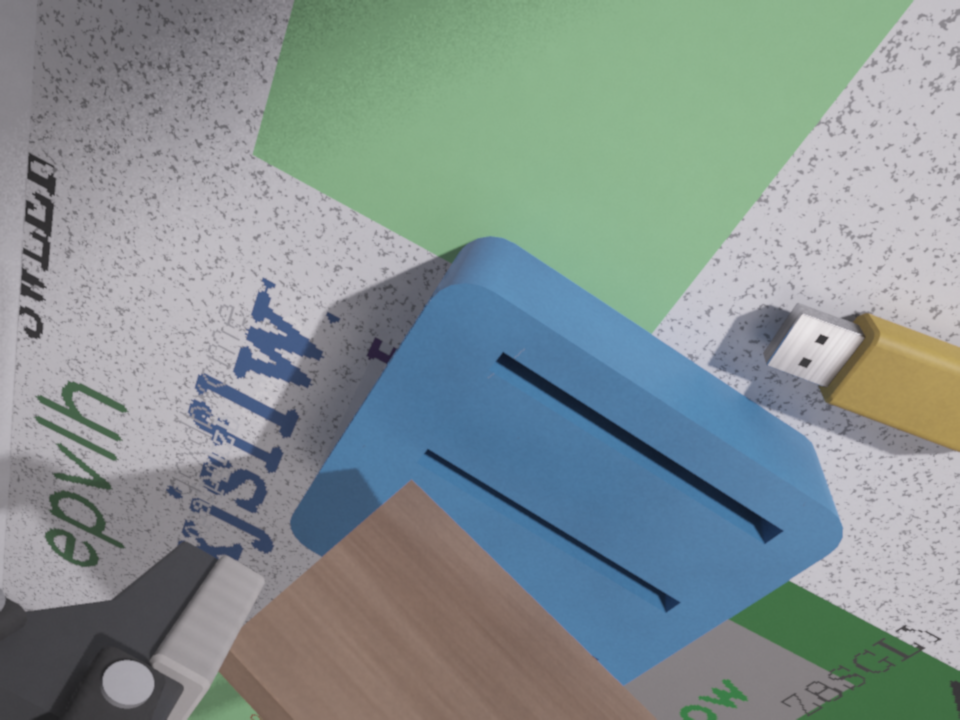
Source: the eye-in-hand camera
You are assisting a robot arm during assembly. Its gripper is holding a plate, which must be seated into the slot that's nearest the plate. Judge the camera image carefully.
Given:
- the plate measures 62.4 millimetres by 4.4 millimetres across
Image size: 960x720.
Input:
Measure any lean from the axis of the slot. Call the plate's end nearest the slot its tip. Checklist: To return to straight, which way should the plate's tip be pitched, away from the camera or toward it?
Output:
The tip should be pitched 17° toward the camera.
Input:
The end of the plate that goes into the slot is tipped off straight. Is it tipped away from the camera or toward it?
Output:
away
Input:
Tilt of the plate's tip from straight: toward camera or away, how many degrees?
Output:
Away, 17°
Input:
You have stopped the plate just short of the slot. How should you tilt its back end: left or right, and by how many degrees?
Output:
Right, 11°
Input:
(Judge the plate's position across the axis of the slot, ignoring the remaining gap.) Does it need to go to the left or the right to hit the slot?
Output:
right
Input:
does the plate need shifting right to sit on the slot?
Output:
yes
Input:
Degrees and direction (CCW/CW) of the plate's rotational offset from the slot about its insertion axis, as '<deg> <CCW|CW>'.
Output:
3 CW
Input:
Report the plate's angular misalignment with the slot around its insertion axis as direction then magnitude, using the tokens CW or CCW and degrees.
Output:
CW 3
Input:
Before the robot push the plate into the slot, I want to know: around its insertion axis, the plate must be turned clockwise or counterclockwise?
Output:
Counterclockwise
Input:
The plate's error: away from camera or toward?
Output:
Toward the camera.
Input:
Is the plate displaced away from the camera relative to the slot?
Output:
No
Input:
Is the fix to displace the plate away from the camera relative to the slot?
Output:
Yes
